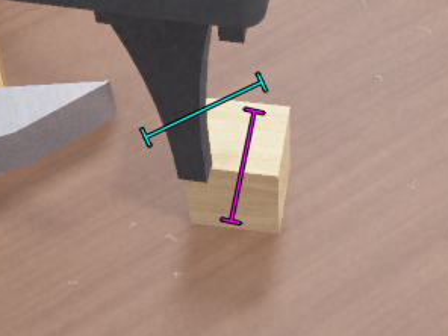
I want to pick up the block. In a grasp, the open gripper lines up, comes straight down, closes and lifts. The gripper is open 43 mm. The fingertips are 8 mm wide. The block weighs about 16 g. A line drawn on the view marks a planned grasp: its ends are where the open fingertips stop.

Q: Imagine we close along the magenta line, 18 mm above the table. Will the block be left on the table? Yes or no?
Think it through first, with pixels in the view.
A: Open fingertips: [231, 221] and [254, 111]
Way in: clear.
The fingers overlap it by 17 mm from their tips.
Width at the pads: 25 mm
Once gripped, the pads press on it head-on.
Weight: about 16 g
Center of mass: [239, 166], 1 mm horizontally from the middle of where it's gripped
The pads can hold that.
Answer: No
